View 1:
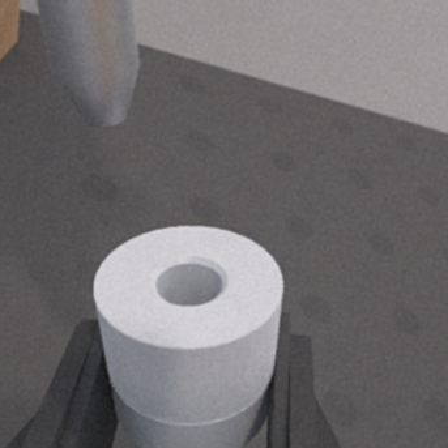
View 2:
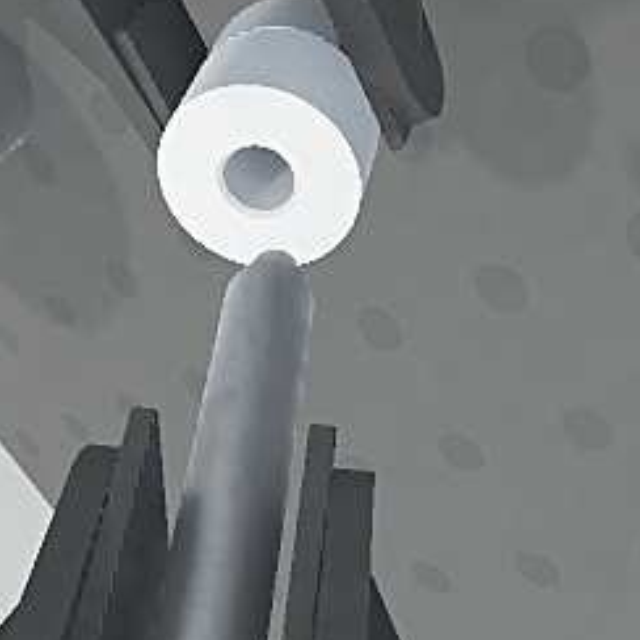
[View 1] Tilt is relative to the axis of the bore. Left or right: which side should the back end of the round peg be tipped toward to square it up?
Right

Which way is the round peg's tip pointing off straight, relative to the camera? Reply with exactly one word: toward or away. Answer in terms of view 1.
toward

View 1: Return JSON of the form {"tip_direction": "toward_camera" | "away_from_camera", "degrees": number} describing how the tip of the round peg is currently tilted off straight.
{"tip_direction": "toward_camera", "degrees": 7}

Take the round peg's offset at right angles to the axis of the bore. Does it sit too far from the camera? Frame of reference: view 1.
Yes.

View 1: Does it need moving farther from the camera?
No.

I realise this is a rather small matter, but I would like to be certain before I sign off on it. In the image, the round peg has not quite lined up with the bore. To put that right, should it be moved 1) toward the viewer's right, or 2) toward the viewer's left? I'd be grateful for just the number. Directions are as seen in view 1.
1

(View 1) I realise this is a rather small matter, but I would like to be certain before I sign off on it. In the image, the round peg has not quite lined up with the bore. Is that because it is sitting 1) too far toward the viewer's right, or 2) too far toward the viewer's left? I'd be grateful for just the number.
2

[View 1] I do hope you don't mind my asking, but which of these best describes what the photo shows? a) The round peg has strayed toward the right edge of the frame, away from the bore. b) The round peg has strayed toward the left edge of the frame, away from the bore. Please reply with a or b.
b
